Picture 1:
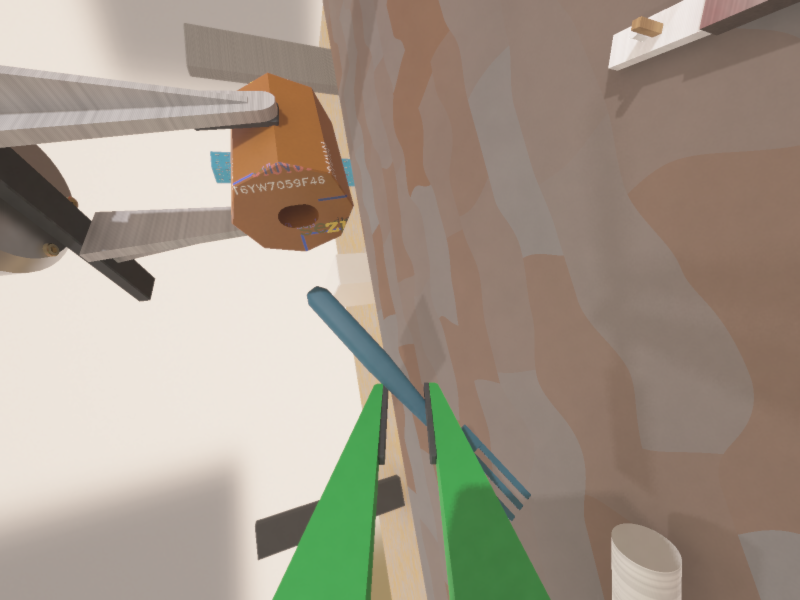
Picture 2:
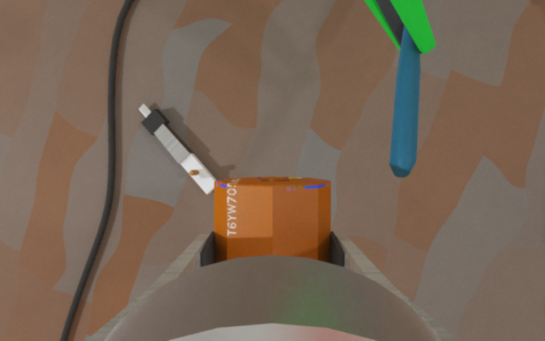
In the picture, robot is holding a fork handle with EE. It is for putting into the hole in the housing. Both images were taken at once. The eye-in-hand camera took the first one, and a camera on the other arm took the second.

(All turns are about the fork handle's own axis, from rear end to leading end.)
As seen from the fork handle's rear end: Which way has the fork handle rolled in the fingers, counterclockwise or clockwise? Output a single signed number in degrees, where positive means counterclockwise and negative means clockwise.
-10

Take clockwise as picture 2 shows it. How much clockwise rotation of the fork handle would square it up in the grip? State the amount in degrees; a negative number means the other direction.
10
